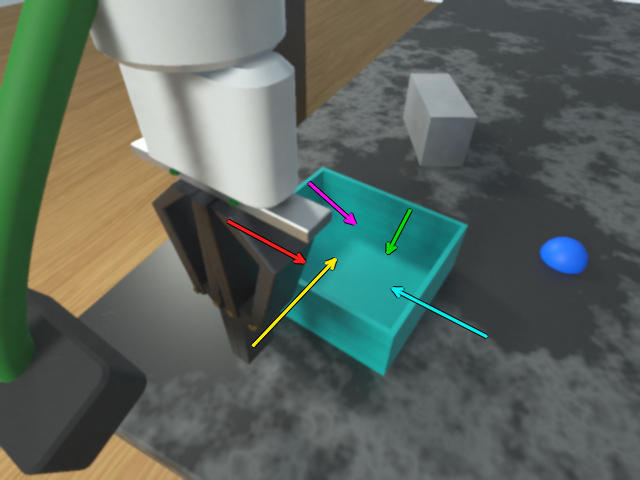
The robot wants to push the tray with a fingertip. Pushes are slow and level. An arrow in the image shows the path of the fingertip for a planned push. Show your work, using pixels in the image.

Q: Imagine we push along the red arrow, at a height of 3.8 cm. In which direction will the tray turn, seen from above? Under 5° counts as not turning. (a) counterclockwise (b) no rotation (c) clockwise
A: Center of mass: [347, 261]
Path: [228, 221] to [303, 261]
Looking along the push, its line passes 3.8 cm right of the center of mass.
Pushing on the right turns it counterclockwise.
Answer: a
